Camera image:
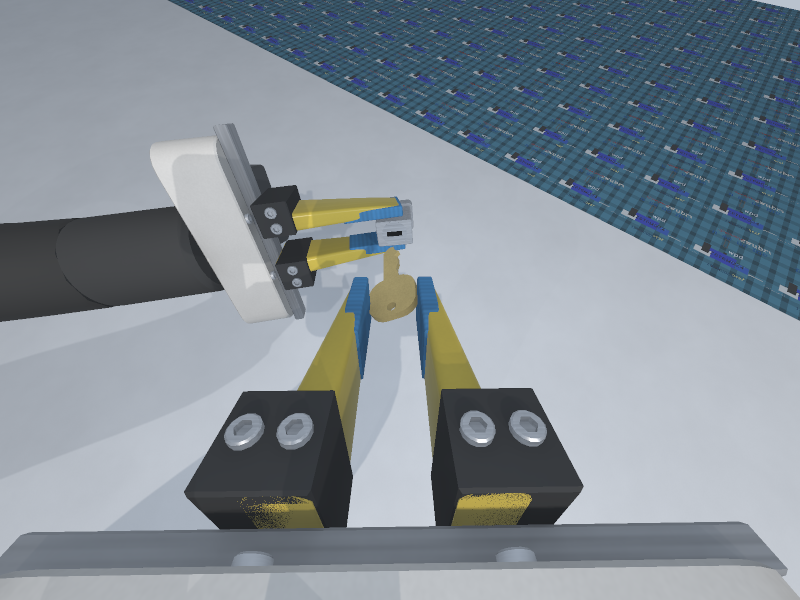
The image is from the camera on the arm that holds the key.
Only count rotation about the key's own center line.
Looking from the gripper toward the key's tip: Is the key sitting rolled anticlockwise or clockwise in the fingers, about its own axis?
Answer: anticlockwise
